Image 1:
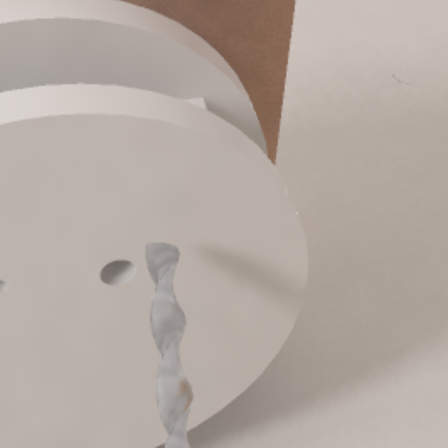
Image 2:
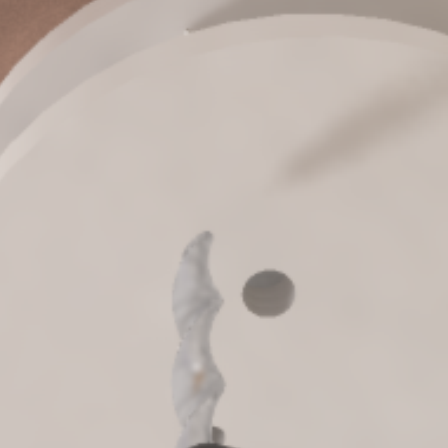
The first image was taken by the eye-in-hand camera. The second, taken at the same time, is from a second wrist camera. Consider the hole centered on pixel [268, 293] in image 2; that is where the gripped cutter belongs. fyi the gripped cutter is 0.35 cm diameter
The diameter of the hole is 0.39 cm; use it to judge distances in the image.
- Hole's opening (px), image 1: [118, 272]
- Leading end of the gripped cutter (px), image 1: [162, 247]
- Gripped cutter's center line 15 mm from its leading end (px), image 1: [172, 365]
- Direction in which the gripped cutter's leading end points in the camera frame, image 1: [0.00, -0.60, 0.80]
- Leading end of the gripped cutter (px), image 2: [197, 249]
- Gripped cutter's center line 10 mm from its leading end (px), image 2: [198, 338]
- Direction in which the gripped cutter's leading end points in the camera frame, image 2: [0.00, -0.51, 0.86]
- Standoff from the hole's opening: 4 mm
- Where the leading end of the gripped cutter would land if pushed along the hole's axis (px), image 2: [194, 225]
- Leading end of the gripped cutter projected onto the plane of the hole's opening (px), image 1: [154, 222]

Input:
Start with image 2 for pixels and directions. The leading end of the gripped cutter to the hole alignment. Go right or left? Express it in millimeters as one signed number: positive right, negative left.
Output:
5

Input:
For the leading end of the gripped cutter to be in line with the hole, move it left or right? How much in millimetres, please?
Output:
Right, 5 mm

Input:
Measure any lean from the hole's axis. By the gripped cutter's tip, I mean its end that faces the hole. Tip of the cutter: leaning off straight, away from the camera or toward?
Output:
Toward

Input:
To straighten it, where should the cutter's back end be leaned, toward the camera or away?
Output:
It should be leaned toward the camera.

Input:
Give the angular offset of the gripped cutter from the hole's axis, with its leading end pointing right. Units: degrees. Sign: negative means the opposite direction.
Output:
4

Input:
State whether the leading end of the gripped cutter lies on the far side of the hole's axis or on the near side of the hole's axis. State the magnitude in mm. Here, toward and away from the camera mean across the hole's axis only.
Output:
Near side, 6 mm

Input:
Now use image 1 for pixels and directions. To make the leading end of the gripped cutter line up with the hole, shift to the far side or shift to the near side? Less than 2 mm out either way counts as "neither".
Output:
Far side

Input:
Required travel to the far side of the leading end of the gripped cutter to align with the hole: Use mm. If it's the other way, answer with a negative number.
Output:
6
